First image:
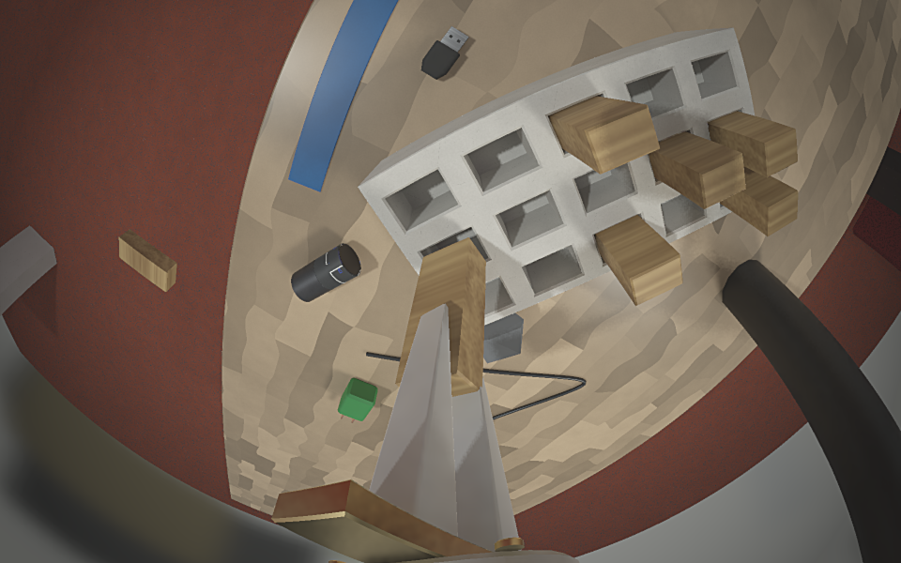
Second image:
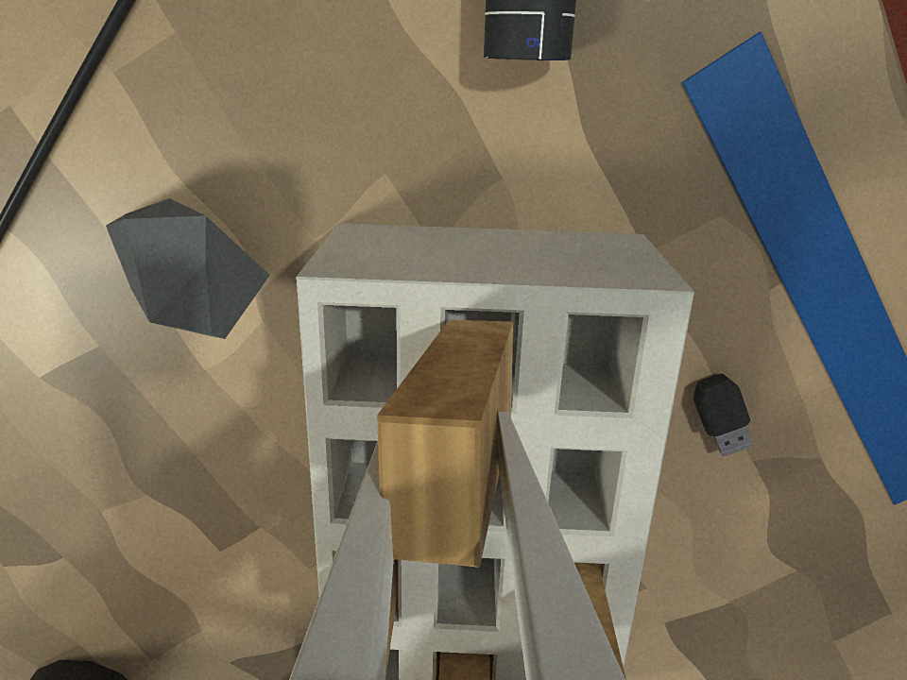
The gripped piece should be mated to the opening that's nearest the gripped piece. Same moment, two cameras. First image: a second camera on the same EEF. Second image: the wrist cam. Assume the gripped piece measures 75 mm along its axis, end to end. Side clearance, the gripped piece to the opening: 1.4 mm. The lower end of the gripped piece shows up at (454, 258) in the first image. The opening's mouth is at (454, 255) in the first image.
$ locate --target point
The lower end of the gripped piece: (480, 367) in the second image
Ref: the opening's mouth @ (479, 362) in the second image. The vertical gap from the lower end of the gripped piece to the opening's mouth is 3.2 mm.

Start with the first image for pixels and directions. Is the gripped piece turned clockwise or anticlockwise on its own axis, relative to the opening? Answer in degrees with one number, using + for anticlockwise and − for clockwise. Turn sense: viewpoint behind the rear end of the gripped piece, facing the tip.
3

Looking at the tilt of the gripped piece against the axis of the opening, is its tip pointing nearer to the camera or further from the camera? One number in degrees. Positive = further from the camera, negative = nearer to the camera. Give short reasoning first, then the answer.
If it were straight, the gripped piece would be seen about 29° from end-on
It's seen about 40° from end-on
Its rear end leans 40 - 29 = 11° further from the camera, so its tip points nearer to the camera
Answer: -11

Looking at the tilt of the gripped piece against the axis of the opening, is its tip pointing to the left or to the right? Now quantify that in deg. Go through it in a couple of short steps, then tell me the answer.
Tip at (454, 258)
30 mm back along its center line: (449, 301)
If it were straight, that would be at (454, 291)
The difference has a component of 5.1 px to the left
At about 2.25 px/mm, that's 5.1 / 2.25 = 2.3 mm
Its rear end leans asin(2.3 / 30) = 4° that way, so its tip points to the right
Answer: 4 degrees right
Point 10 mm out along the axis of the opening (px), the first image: (454, 265)
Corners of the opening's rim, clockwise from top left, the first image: (419, 252), (471, 227), (488, 259), (439, 281)
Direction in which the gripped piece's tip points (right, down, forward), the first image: [0.09, -0.69, 0.72]
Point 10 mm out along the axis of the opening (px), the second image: (479, 378)
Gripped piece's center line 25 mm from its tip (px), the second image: (468, 397)
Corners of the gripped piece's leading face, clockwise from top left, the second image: (452, 322), (510, 324), (508, 412), (453, 409)
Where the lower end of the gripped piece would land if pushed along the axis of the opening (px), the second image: (480, 362)
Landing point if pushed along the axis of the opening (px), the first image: (454, 255)

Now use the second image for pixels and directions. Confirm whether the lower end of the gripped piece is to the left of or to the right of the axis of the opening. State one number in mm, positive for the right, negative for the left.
0.3
